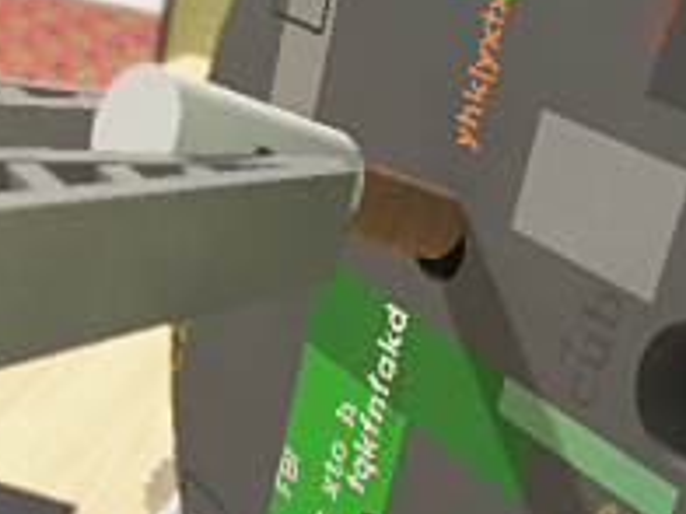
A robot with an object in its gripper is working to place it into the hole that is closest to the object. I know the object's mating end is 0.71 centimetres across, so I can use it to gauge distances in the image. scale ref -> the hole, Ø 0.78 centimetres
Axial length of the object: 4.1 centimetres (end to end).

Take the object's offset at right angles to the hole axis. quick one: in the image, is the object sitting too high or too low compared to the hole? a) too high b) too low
a
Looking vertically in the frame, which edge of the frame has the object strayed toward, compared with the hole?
The top edge
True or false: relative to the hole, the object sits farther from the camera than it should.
False
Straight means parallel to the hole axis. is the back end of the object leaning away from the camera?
no
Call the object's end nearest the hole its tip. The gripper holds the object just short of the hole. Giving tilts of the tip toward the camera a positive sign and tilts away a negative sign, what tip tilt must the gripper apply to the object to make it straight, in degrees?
+12°
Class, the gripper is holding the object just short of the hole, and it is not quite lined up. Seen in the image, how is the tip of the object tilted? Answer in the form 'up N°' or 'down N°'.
down 12°
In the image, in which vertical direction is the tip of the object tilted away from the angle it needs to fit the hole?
Down
